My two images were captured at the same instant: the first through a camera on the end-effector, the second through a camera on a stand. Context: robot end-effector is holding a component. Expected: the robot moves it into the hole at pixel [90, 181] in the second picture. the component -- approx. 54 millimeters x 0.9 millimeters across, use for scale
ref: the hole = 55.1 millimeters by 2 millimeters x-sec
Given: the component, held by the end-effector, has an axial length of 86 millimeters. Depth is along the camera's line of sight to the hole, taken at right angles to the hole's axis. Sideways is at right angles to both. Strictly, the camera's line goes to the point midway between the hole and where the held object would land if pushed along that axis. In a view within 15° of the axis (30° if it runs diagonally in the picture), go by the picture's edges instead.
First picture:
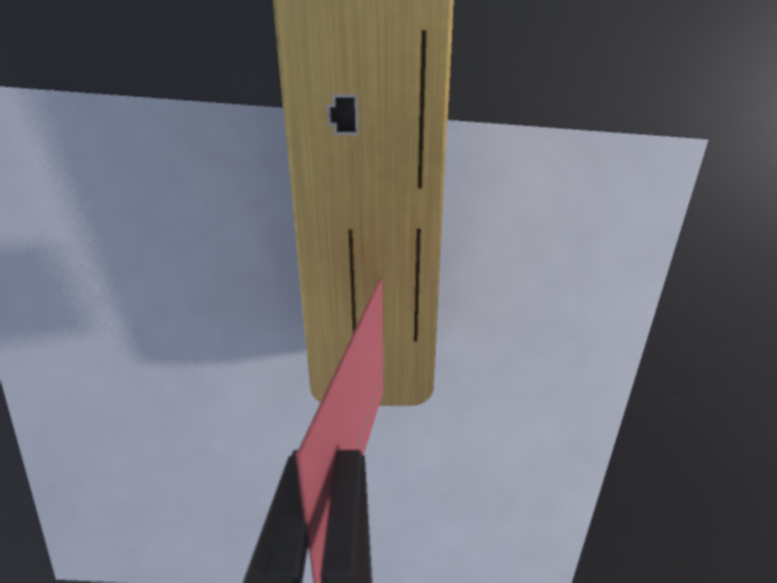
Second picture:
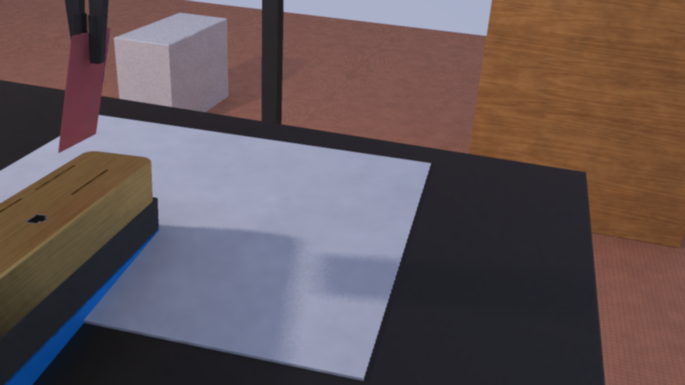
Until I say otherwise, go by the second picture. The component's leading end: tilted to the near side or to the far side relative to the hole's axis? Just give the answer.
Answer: Far side
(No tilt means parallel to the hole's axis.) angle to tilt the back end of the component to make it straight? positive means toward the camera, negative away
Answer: -4°
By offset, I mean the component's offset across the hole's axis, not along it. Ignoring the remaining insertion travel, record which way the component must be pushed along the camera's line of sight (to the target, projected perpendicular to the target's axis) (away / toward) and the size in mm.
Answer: Toward, 14.4 mm
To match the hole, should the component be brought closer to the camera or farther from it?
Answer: Closer
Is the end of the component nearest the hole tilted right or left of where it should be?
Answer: left
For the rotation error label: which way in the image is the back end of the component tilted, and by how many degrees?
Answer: Right, 10°
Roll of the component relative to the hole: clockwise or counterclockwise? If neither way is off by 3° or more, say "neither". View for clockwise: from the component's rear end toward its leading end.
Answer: neither
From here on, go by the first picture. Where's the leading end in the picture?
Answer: (381, 338)
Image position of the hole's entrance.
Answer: (352, 288)
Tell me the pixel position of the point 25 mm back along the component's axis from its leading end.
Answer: (367, 377)
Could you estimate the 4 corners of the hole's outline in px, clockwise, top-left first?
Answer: (347, 229), (352, 229), (356, 341), (352, 341)
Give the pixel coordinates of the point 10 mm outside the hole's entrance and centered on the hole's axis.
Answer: (351, 299)
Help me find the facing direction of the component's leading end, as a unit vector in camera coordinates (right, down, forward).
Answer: [0.19, -0.46, 0.87]
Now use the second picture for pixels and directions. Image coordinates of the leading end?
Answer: (78, 143)
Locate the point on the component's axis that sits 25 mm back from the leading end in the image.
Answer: (81, 112)
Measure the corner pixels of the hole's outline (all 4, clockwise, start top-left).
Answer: (70, 194), (106, 169), (108, 169), (73, 194)
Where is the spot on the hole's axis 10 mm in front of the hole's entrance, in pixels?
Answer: (89, 169)
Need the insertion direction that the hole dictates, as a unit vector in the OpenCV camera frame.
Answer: [-0.07, 0.92, 0.37]
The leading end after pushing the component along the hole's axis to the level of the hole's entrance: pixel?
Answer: (80, 175)
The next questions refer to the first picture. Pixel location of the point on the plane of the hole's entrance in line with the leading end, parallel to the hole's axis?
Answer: (382, 307)
